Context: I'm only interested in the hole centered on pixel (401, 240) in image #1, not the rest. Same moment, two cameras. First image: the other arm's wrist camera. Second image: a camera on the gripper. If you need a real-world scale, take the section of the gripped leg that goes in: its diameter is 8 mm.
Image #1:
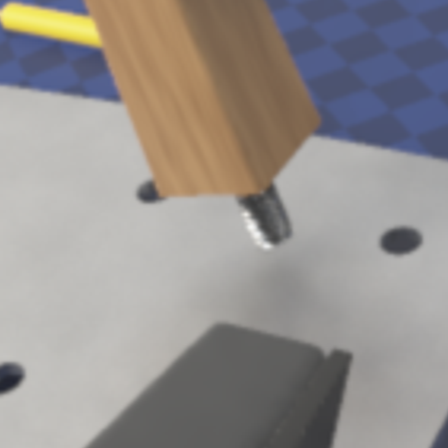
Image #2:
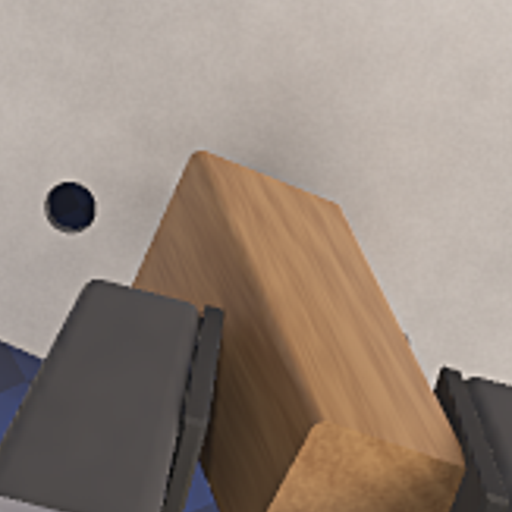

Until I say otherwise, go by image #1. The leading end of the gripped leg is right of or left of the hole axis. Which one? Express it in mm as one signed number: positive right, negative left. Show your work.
Tip at [275, 237], hole at [401, 240]
Gap along the axis ≈ 4.4 mm
Pushed straight in, it lands at [278, 254]
Its miss has a component of 123.1 px left
Scale that way ≈ 5.26 px/mm
Offset = 123.1 / 5.26 = 23.4 mm
Final answer: -23.4
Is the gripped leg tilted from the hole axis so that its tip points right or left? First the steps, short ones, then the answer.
Tip at [275, 237]
50 mm back along its center line: [175, 6]
If it were straight, that would be at [229, 11]
The difference has a component of 55.5 px left
At about 5.95 px/mm, that's 55.5 / 5.95 = 9.3 mm
Its back end leans asin(9.3 / 50) = 11° that way, so its tip points right
Final answer: Right
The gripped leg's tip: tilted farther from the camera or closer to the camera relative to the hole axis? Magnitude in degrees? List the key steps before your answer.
If it were straight, the gripped leg would be seen about 51° from end-on
It's seen about 61° from end-on
Its back end leans 61 - 51 = 10° farther from the camera, so its tip points closer to the camera
Final answer: Closer, 10°
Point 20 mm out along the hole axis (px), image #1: [390, 157]
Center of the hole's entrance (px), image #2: [70, 207]
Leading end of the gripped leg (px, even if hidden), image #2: [215, 208]
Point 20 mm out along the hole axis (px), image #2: [48, 238]
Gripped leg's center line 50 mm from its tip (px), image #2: [280, 350]
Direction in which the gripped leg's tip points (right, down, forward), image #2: [-0.14, -0.46, 0.88]
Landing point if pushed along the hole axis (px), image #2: [217, 202]
